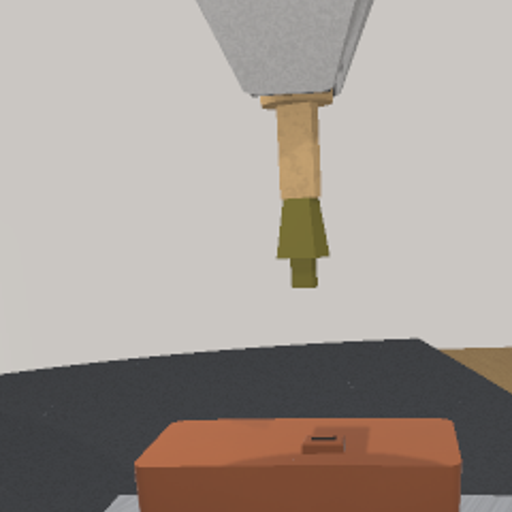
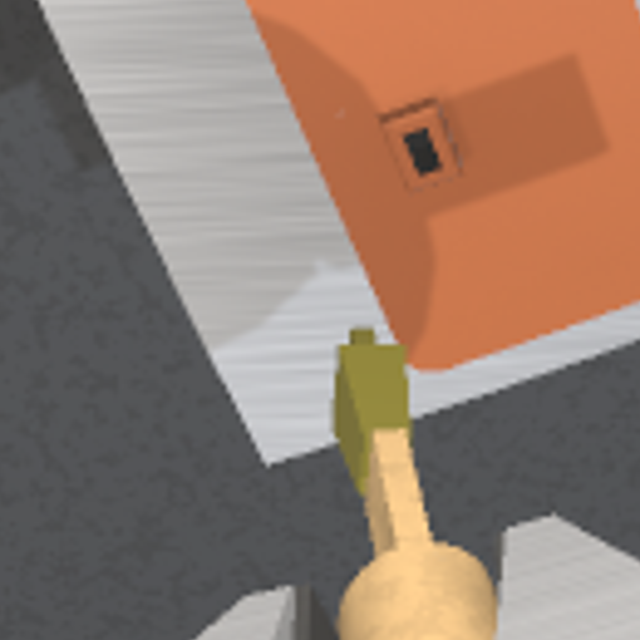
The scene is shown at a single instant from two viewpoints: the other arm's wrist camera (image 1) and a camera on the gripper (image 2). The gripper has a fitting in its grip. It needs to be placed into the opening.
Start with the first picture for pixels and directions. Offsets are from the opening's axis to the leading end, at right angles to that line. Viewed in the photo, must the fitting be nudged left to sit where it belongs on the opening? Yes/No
No

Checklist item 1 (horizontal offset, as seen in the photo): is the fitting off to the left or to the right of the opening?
Left

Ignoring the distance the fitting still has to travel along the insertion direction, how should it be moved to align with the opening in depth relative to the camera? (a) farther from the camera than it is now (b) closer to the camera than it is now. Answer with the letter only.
a

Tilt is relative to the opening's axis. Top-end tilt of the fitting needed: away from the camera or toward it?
The top end needs tilting 3° toward the camera.

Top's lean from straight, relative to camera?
3° away from the camera.

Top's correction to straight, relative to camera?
3° toward the camera.
